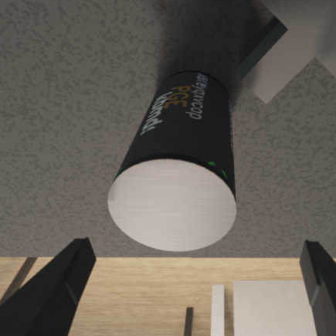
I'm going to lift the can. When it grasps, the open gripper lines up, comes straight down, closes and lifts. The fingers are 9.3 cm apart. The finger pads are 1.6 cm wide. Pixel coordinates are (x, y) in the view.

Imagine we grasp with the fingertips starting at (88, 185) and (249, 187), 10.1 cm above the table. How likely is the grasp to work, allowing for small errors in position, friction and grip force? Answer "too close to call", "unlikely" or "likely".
likely
